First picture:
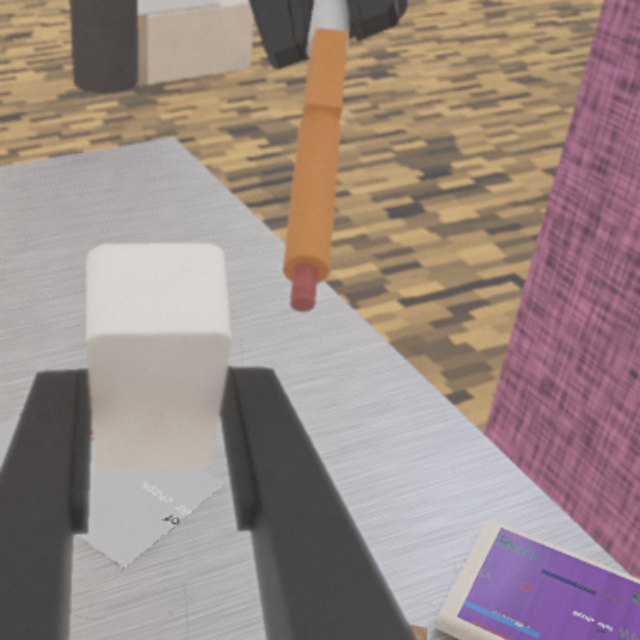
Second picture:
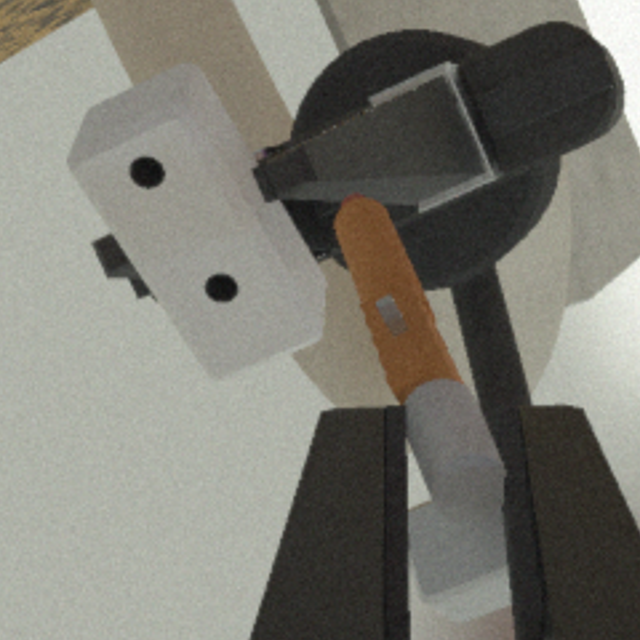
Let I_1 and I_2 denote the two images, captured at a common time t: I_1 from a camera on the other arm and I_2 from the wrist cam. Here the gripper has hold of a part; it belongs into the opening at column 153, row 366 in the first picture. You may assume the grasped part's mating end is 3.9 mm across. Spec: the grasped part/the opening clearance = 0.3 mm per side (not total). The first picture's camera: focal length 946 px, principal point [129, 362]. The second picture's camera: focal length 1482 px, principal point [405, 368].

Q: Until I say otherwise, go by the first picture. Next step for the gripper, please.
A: Tilt the part's back end 11° to the left and 4° toward the viewer, pivoting on its tip. Shift the part 2.47 cm to the left and 1.37 cm away from the viewer. Then guide it straight in.
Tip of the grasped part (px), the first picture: [302, 305]
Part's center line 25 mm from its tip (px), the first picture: [313, 188]
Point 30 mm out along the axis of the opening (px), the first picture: [148, 227]
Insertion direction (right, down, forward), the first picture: [0.02, 0.85, -0.52]
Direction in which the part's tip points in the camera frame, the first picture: [-0.18, 0.82, -0.55]
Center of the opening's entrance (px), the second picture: [147, 172]
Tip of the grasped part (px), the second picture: [355, 206]
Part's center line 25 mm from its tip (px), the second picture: [383, 275]
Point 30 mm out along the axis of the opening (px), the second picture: [111, 282]
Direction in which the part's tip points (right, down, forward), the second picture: [-0.16, -0.43, 0.89]
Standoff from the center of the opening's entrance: 0.05 cm
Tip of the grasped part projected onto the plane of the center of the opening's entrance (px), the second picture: [355, 204]
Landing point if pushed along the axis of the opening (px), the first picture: [302, 307]
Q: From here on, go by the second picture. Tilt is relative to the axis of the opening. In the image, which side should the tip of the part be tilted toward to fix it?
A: Right
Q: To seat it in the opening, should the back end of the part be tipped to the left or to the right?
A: left
